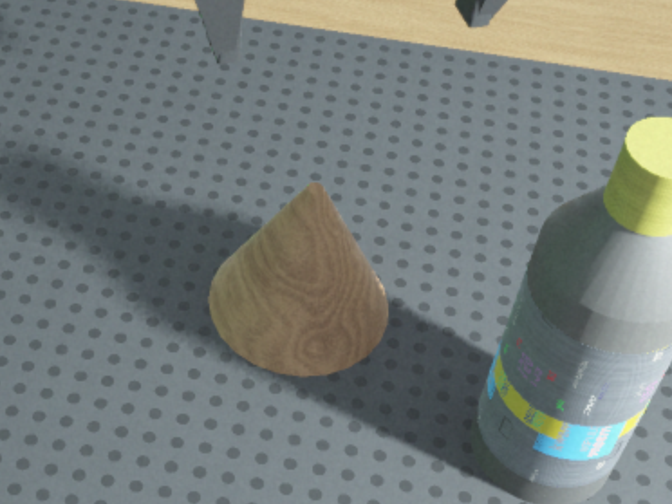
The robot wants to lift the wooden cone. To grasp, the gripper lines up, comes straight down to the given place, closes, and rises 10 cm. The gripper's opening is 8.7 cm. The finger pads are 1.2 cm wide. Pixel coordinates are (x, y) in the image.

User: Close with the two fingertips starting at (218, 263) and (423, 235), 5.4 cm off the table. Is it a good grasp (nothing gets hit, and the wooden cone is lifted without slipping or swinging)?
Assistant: No
